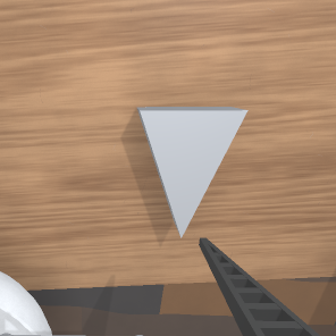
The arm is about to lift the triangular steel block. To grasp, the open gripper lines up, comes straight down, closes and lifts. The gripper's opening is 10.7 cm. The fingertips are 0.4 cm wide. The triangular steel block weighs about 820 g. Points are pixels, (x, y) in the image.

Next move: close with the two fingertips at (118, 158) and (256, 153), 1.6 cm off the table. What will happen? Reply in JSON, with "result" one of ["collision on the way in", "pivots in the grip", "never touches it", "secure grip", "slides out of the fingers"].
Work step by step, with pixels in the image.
Way in: clear.
The fingers overlap it by 1.1 cm from their tips.
Width at the pads: 4.9 cm
Once gripped, the pads press on it about 20° from head-on.
Weight: about 820 g
Center of mass: (184, 153), 0.2 cm horizontally from the middle of where it's gripped
The pads can hold that.
Answer: {"result": "secure grip"}
